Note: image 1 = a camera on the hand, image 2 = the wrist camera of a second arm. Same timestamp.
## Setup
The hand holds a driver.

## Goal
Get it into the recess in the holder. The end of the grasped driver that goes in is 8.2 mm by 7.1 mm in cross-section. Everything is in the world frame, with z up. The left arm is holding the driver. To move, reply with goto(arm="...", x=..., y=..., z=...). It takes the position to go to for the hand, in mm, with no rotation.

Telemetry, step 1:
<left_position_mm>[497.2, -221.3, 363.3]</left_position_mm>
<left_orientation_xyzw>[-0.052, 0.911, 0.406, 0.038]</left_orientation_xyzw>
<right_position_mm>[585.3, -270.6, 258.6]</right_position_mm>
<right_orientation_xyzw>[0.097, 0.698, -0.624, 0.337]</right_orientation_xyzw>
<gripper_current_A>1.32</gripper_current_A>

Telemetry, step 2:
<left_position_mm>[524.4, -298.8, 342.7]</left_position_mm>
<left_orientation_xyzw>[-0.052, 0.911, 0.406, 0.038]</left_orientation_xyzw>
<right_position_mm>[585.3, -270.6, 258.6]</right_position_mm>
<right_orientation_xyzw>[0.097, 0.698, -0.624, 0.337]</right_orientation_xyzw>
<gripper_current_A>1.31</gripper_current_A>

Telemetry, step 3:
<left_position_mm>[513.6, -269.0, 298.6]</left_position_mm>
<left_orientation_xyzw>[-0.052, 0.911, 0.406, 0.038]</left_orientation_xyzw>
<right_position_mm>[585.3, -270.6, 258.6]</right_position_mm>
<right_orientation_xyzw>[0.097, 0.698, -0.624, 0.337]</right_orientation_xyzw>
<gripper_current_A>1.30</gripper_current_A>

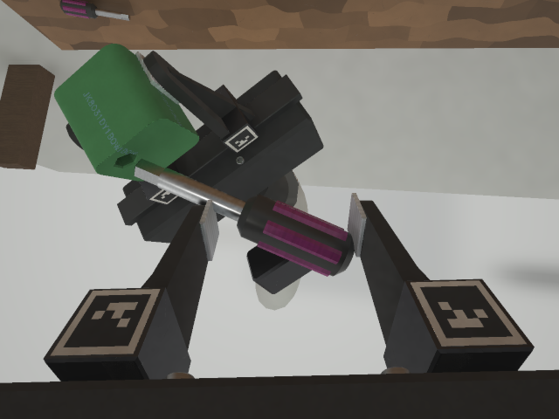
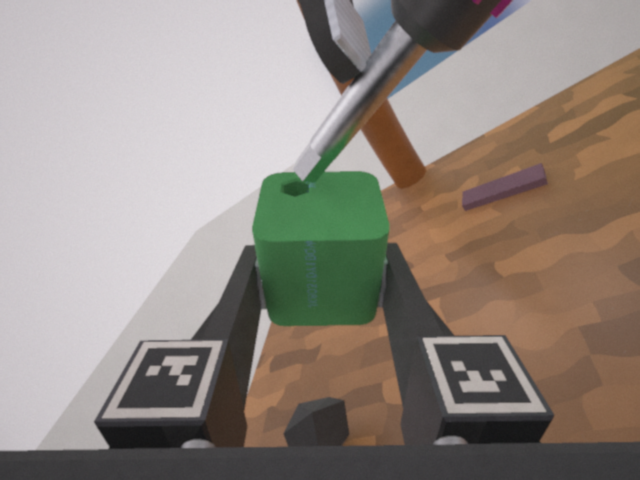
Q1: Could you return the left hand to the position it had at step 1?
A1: goto(arm="left", x=497.2, y=-221.3, z=363.3)
